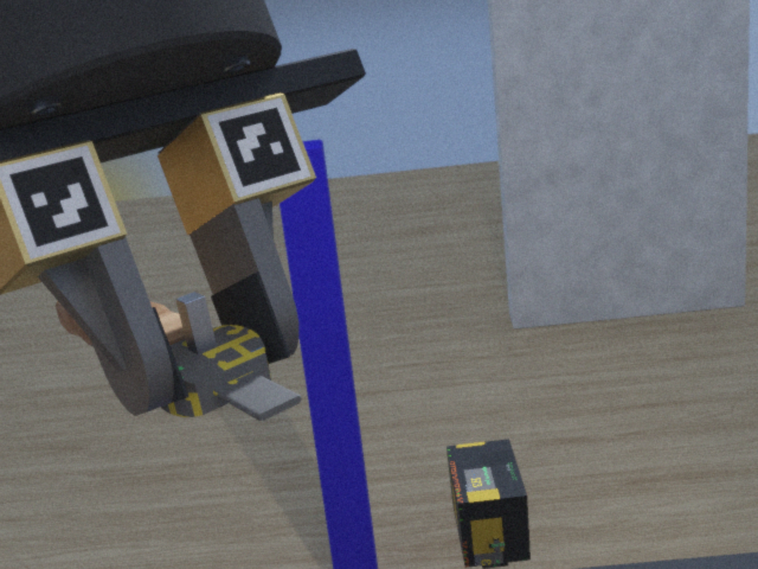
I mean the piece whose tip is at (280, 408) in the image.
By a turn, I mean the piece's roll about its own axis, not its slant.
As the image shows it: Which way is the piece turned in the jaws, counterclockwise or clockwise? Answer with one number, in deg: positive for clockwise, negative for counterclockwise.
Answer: -3
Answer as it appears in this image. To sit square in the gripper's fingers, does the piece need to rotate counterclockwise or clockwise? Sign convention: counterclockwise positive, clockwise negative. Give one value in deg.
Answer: -3
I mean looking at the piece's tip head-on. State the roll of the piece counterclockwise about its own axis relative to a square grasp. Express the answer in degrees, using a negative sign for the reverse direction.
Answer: 3
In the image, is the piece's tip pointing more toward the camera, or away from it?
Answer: toward
